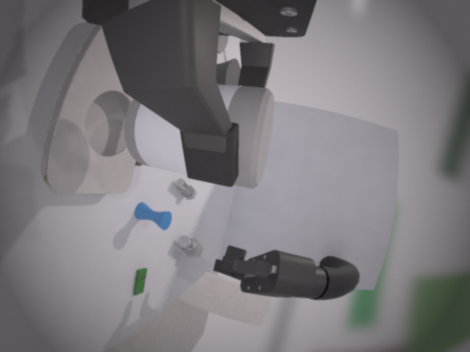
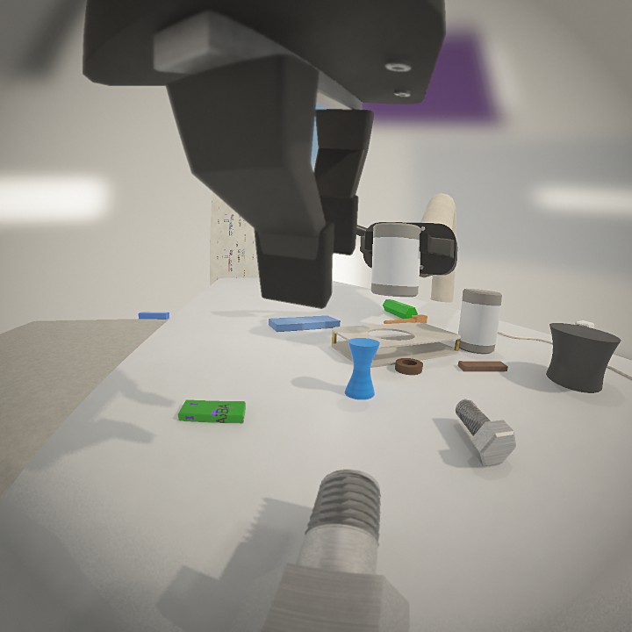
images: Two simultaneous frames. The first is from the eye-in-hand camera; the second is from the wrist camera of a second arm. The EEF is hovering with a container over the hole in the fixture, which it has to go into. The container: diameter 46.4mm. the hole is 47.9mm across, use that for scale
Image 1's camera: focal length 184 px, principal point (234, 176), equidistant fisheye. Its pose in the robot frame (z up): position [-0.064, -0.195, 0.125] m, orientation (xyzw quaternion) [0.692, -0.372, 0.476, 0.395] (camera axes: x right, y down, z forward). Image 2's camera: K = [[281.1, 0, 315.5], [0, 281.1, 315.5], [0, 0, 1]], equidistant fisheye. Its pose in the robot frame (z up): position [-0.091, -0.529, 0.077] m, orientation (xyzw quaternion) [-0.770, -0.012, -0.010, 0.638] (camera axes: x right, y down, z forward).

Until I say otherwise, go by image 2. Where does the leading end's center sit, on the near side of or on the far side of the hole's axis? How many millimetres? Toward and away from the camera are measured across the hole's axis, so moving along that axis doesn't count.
0.0 mm
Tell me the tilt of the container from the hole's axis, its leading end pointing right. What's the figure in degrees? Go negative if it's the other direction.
0
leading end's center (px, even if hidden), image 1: (151, 125)
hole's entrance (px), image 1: (112, 123)
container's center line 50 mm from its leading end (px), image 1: (232, 134)
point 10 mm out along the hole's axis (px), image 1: (120, 124)
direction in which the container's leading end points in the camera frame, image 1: [-0.95, -0.19, 0.23]
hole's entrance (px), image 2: (391, 333)
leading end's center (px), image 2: (394, 294)
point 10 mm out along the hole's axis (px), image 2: (392, 324)
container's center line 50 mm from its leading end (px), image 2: (396, 242)
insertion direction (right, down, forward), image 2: [-0.03, 0.98, 0.18]
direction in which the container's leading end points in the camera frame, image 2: [-0.03, 0.98, 0.19]
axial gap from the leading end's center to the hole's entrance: 39.6 mm
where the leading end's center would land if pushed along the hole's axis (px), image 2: (391, 333)
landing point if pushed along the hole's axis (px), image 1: (112, 123)
